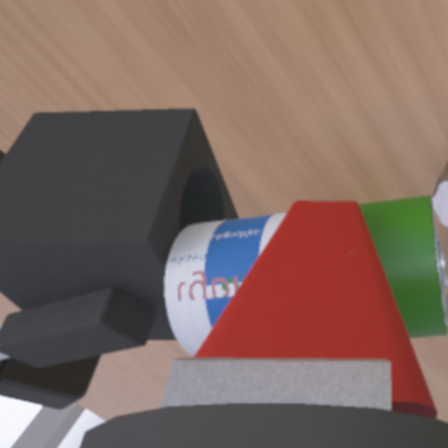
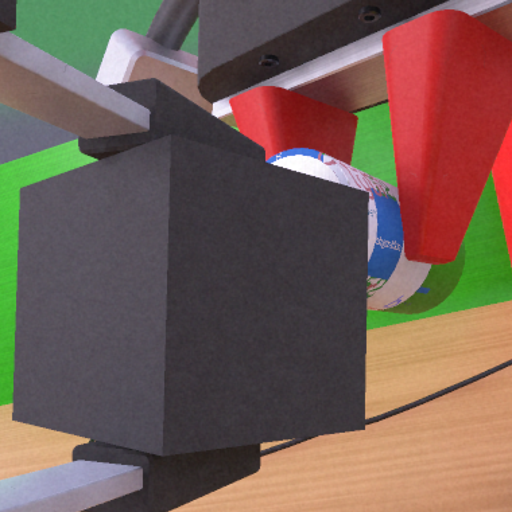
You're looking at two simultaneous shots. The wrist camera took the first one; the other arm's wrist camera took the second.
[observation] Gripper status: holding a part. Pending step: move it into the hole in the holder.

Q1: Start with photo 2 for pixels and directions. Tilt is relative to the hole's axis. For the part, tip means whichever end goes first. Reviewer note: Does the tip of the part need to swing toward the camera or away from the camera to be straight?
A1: The tip needs to swing 8° away from the camera.
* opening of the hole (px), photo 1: (204, 227)
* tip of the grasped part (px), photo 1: (200, 288)
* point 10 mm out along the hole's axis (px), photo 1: (240, 226)
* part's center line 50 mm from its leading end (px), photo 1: (394, 268)
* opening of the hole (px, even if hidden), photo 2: (274, 311)
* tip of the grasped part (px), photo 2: (288, 223)
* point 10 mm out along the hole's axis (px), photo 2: (306, 313)
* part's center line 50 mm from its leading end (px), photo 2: (394, 253)
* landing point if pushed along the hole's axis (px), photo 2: (279, 221)
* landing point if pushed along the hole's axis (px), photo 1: (189, 289)

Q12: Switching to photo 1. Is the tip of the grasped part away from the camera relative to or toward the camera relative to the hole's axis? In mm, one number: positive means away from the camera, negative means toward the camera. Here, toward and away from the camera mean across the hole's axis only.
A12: -10.0

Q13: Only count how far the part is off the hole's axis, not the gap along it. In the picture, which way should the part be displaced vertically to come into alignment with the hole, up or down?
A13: Up

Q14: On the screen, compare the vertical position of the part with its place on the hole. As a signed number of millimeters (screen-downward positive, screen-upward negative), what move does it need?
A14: -16.3 mm
